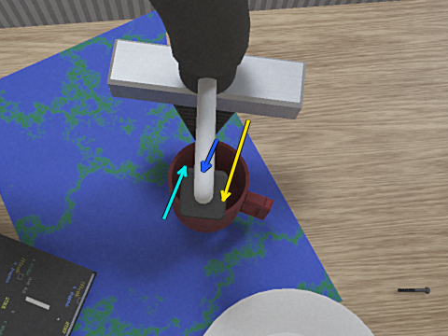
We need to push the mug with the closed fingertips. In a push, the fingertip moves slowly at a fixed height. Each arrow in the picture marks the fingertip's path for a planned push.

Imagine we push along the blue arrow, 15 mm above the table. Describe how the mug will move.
It slides, and turns counterclockwise by about 10° (seen from above).
